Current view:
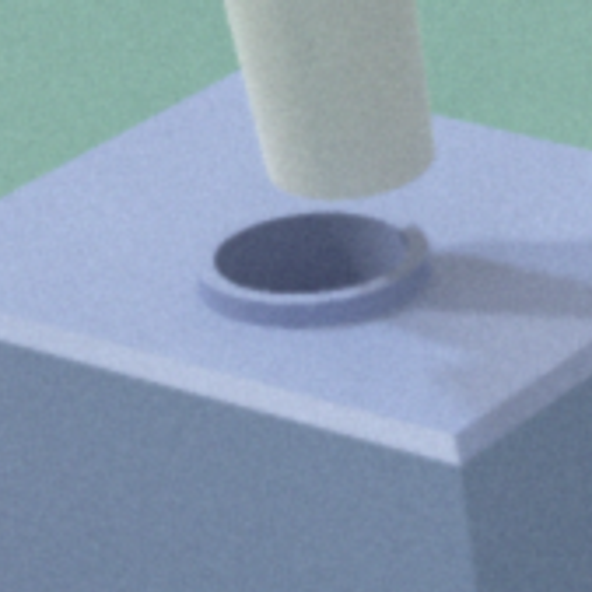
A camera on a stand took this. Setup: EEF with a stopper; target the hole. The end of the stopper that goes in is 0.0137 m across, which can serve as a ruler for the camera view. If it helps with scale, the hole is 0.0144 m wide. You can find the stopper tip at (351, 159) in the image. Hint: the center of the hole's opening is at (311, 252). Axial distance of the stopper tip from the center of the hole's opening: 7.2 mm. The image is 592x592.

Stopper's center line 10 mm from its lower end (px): (326, 30)
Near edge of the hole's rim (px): (316, 293)
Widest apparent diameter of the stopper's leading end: 170 px
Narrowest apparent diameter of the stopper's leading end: 79 px
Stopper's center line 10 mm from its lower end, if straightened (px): (332, 25)
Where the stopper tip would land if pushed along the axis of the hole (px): (365, 252)
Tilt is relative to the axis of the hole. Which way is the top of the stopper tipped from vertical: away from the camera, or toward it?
toward
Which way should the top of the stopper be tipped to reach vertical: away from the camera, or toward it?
away
